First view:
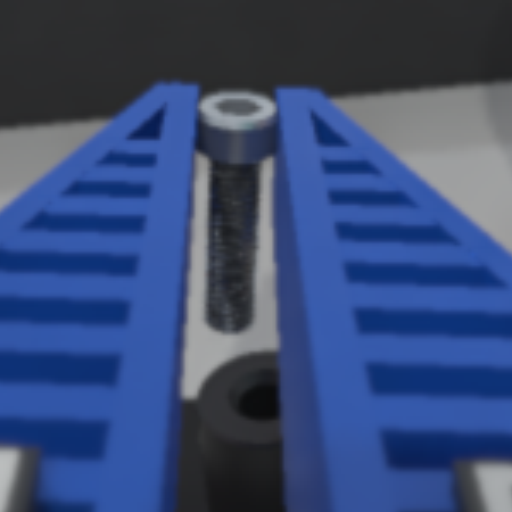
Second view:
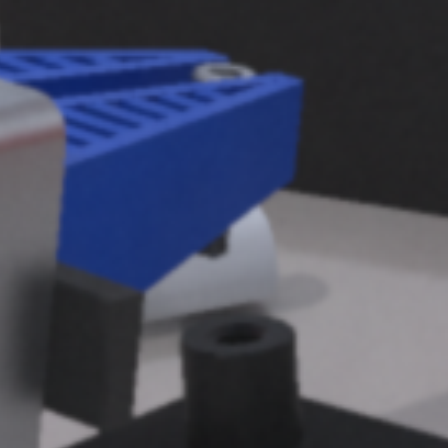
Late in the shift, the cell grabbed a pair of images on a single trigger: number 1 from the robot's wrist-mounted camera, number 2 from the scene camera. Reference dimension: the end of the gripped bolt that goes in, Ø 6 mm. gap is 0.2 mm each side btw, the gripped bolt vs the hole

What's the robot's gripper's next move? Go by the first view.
Swing the gripped bolt's tail end 7° left and 7° toward the camera, pivoting on its lower end. Move the gripped bolt 0.34 cm right and 0.10 cm away from the camera. Then guide it straight in.
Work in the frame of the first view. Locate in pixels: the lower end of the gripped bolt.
(228, 321)
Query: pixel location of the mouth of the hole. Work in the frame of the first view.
(264, 394)
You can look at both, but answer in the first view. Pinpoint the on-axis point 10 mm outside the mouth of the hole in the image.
(259, 326)
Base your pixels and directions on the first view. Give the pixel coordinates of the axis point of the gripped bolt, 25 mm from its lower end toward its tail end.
(237, 115)
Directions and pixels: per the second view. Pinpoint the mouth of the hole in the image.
(237, 333)
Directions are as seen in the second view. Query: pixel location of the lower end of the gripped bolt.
(207, 251)
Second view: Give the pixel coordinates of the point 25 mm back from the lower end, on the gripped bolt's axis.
(224, 79)
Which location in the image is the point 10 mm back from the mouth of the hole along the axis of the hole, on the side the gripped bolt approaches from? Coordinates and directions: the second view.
(232, 266)
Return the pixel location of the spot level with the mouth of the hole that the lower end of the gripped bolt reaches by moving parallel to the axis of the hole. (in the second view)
(213, 332)
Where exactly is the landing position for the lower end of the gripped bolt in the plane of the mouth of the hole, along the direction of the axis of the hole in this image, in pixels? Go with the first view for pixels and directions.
(236, 403)
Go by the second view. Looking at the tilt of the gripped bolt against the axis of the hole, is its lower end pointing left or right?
left
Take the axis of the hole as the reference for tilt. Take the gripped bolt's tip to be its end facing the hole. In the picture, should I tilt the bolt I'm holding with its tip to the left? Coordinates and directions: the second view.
No
